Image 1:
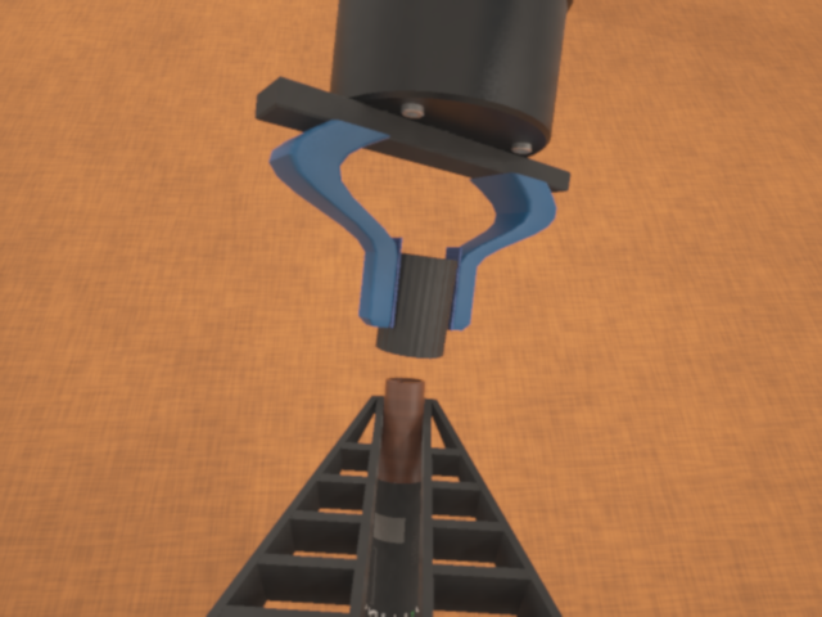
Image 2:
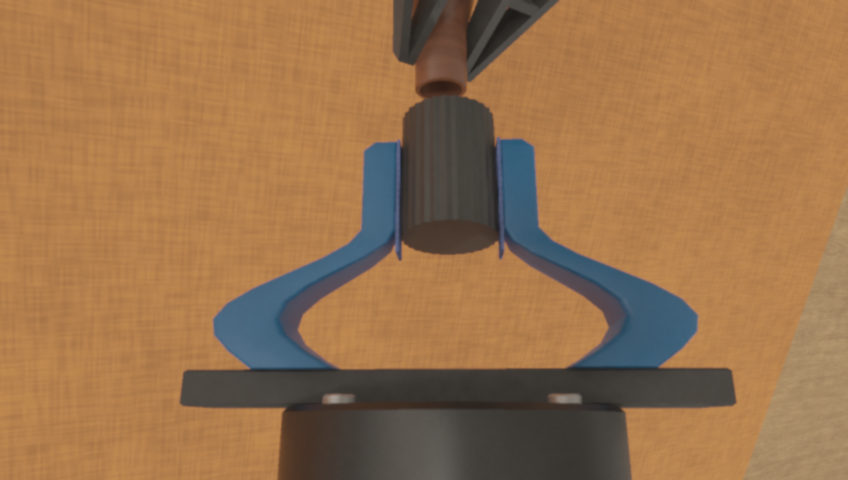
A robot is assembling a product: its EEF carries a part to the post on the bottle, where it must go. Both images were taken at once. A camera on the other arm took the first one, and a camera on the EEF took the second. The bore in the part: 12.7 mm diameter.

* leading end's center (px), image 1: [409, 350]
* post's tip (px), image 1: [405, 379]
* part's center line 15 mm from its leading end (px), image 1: [417, 295]
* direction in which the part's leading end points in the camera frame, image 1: [-0.14, 0.98, 0.11]
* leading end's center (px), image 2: [448, 121]
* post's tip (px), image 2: [441, 90]
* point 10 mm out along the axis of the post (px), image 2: [441, 135]
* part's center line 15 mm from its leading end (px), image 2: [449, 188]
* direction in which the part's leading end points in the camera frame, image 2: [0.00, -0.93, 0.36]
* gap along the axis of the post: 8 mm
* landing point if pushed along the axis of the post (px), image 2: [447, 83]
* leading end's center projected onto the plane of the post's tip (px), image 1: [407, 381]
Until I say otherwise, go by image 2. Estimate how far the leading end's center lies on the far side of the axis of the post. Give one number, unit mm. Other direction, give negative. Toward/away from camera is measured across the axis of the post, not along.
-3
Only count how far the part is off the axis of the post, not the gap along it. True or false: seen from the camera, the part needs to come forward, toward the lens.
False
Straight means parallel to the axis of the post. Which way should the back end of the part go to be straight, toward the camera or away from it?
Away from the camera, by 9.0°.
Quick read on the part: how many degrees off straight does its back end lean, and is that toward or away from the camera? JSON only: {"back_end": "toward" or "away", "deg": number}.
{"back_end": "toward", "deg": 9.0}
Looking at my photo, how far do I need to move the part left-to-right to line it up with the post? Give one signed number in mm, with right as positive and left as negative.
-1 mm
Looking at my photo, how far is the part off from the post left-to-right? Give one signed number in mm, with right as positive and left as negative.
+1 mm
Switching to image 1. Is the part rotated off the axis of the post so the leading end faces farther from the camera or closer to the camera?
farther
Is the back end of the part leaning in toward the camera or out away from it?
toward
